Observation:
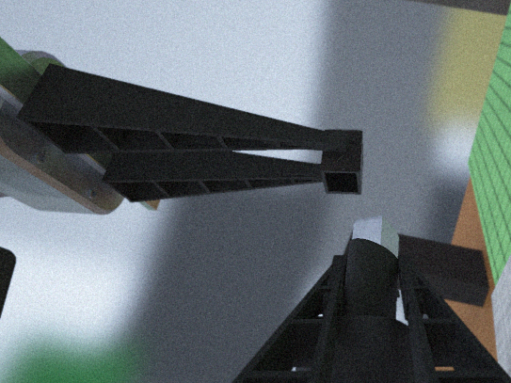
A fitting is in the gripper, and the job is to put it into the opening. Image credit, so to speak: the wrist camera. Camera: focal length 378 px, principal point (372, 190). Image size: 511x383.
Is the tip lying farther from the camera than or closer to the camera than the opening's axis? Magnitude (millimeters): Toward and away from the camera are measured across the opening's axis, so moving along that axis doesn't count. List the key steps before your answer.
Tip at (377, 224), opening at (341, 183)
Gap along the axis ≈ 21.9 mm
Pushed straight in, it lands at (378, 179)
Its miss has a component of 6.1 px closer to the camera
Scale that way ≈ 1.03 px/mm
Offset = 6.1 / 1.03 = 5.9 mm
=> Closer, 5.9 mm
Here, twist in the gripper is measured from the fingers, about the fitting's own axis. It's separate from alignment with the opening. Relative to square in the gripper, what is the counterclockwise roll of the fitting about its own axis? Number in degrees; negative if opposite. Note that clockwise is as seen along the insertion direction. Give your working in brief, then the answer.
Across its tip, its midline runs from (366, 226) to (389, 223)
Square in the fingers, that would run from (364, 223) to (390, 225)
So it's rolled about 25° counterclockwise
=> 25
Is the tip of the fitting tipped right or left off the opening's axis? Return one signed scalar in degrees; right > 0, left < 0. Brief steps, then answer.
Tip at (377, 224)
50 mm back along its center line: (367, 351)
If it were straight, that would be at (373, 352)
The difference has a component of 5.9 px left
At about 2.76 px/mm, that's 5.9 / 2.76 = 2.1 mm
Its rear end leans asin(2.1 / 50) = 2° that way, so its tip points right
=> 2
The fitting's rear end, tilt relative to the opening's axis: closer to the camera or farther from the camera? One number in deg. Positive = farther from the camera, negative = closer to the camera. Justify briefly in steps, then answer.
If it were straight, the fitting would be seen about 68° from end-on
It's seen about 65° from end-on
Its rear end leans 68 - 65 = 3° closer to the camera, so its tip points farther from the camera
=> -3
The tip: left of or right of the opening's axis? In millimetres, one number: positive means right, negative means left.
16.8
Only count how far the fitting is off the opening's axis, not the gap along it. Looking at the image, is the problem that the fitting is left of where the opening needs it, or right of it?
It's right of it.
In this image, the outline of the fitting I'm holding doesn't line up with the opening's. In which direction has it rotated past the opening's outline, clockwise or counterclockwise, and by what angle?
Counterclockwise, 26°.
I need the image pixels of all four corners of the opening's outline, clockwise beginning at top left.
(324, 172), (356, 173), (357, 192), (329, 192)
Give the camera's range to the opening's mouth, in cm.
17.6 cm
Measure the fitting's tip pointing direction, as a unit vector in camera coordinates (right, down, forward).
[0.08, -0.86, 0.50]
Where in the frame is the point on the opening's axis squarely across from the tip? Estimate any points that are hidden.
(338, 227)
